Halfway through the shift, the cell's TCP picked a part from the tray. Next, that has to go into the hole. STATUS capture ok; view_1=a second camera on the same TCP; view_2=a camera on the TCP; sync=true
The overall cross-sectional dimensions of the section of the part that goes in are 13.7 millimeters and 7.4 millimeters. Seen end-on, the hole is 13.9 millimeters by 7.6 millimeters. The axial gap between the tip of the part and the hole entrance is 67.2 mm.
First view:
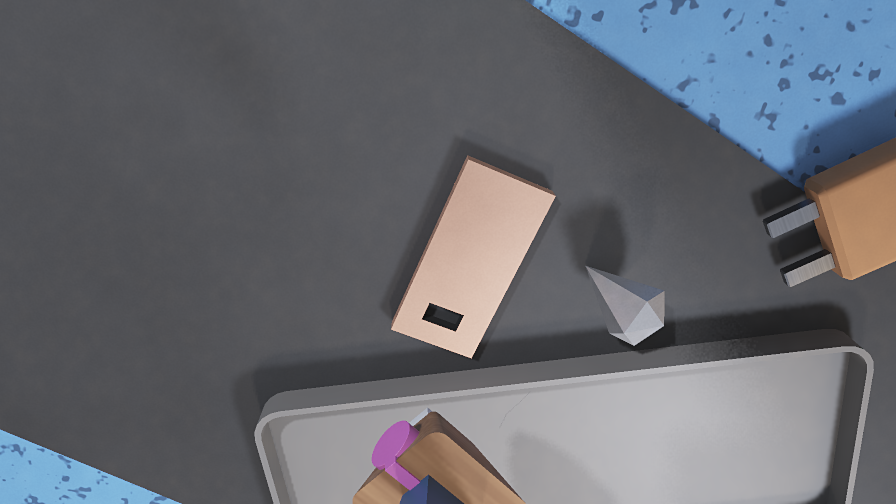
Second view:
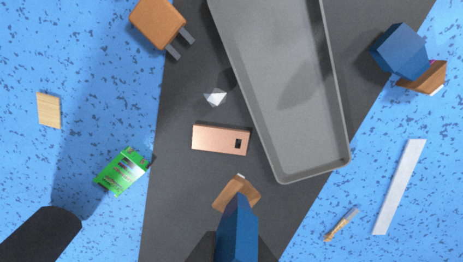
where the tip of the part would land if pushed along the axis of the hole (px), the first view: (432, 311)
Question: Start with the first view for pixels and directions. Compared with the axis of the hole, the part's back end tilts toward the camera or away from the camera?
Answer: toward
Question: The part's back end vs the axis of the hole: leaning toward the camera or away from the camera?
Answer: toward
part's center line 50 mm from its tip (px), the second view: (234, 222)
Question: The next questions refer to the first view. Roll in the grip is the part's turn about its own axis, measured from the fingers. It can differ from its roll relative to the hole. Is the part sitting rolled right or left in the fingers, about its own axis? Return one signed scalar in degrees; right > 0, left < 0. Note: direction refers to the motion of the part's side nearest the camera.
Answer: 32.0
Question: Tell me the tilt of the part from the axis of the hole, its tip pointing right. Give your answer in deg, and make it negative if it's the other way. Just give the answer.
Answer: -2.9
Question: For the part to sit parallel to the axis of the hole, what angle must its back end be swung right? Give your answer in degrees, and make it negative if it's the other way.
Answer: -2.9
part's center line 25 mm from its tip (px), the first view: (440, 494)
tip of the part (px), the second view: (237, 179)
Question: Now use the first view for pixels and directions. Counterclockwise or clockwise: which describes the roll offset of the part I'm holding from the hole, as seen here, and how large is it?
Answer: Clockwise, 24.1°.
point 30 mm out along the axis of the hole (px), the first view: (444, 361)
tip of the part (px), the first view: (434, 429)
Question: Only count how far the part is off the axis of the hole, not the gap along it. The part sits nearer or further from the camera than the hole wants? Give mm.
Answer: Nearer, 2.4 mm.
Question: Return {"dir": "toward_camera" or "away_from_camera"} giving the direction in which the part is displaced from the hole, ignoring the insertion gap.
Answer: {"dir": "toward_camera"}
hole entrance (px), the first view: (442, 317)
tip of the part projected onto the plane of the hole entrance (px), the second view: (237, 146)
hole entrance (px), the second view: (238, 143)
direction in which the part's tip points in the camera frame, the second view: [0.07, -0.35, 0.93]
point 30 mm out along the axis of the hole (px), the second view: (238, 155)
